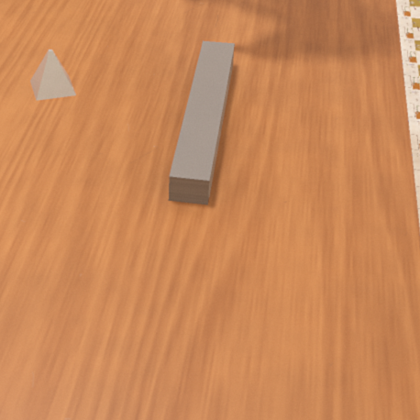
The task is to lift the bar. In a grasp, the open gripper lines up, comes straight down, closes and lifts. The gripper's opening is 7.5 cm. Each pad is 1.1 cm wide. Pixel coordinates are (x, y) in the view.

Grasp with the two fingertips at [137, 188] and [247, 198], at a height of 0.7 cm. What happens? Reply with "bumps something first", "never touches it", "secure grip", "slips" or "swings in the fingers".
secure grip
